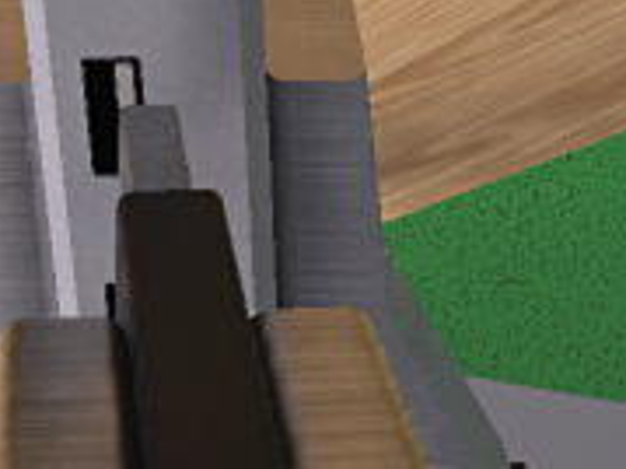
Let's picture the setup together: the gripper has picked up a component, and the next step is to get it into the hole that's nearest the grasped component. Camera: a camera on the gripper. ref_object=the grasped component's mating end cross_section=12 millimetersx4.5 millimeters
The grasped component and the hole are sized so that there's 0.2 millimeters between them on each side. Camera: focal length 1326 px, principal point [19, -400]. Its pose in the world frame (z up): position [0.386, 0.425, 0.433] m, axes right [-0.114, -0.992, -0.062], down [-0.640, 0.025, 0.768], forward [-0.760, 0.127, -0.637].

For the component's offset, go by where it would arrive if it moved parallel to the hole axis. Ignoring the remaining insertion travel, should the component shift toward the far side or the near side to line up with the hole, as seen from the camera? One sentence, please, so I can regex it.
It should shift toward the near side.
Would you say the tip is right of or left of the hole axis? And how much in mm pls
right, 3 mm
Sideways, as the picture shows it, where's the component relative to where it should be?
Too far right
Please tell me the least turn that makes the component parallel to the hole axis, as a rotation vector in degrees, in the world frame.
[-7, -1, 4]
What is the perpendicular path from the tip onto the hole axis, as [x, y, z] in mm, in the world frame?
[1.6, 2.5, -0.9]
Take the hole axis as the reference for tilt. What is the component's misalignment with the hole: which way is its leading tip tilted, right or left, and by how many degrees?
Left, 8 degrees
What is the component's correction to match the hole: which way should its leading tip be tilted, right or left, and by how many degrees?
Right, 8 degrees
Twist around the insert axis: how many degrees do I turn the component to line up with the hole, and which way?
5°, counterclockwise
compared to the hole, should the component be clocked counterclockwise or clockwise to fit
counterclockwise
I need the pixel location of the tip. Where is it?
[146, 163]
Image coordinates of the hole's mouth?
[116, 118]
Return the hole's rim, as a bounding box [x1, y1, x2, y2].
[80, 56, 150, 177]
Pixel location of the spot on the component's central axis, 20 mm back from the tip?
[182, 386]
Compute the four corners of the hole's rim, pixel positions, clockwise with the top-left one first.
[80, 57], [140, 56], [150, 177], [92, 177]
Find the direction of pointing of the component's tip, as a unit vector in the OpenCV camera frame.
[-0.03, -0.33, 0.94]
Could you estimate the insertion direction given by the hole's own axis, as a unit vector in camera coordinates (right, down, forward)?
[0.11, -0.35, 0.93]
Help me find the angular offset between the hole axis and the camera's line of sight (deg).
42 degrees
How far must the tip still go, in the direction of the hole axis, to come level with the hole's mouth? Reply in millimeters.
3 mm
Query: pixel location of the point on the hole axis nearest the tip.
[114, 144]
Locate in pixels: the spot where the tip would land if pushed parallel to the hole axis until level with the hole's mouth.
[147, 137]
